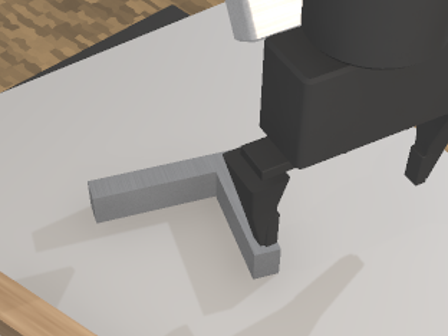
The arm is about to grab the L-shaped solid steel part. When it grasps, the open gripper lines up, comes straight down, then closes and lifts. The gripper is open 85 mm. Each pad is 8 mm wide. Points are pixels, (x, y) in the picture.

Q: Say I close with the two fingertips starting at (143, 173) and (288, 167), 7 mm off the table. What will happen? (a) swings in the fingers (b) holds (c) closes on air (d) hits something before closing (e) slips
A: e
